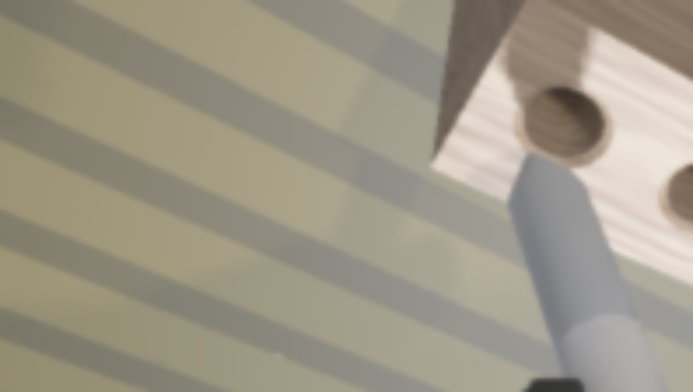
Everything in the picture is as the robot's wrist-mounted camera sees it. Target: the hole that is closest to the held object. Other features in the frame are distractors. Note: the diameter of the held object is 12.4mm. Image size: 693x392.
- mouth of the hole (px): [563, 128]
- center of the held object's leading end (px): [533, 160]
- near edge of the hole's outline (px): [565, 92]
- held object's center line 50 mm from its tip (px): [610, 370]
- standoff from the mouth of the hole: 5.6 mm
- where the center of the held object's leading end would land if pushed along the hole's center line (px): [534, 140]
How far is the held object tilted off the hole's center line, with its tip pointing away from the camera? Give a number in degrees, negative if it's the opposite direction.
3.1
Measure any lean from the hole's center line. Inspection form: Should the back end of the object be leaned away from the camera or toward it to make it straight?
The back end should be leaned 3.1° away from the camera.
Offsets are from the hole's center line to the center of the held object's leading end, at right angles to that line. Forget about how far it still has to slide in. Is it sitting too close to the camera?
No
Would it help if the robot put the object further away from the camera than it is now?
No
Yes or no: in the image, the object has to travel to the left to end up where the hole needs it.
No
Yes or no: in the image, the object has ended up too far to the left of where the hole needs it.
Yes
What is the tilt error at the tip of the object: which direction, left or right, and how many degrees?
Left, 13.2°
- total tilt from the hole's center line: 13.5°
